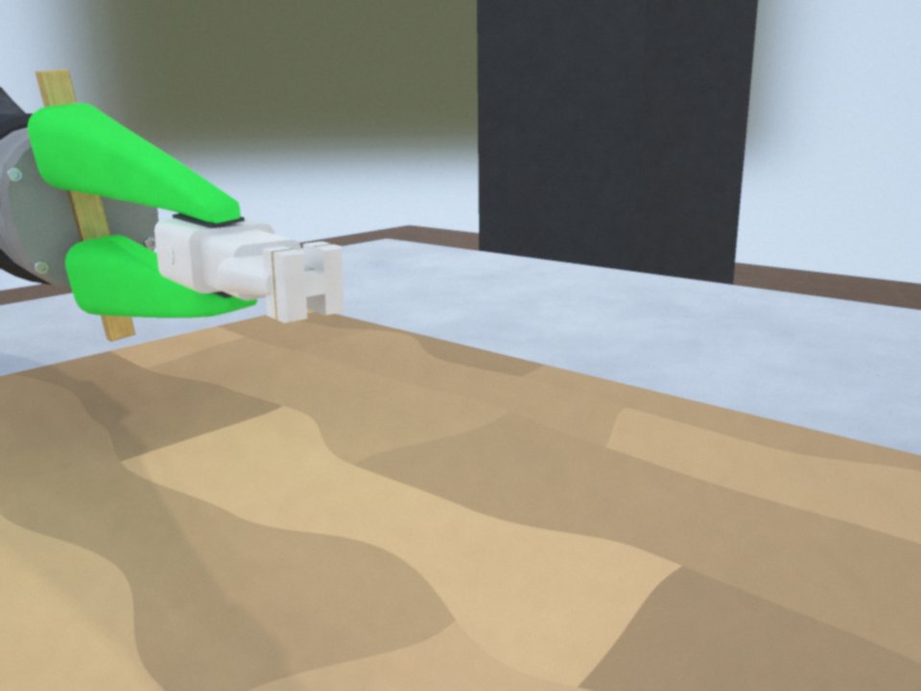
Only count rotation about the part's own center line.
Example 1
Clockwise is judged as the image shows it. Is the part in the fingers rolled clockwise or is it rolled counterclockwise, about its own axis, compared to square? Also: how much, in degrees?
clockwise, 7°
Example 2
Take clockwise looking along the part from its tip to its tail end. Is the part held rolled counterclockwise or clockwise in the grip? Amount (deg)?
clockwise, 7°
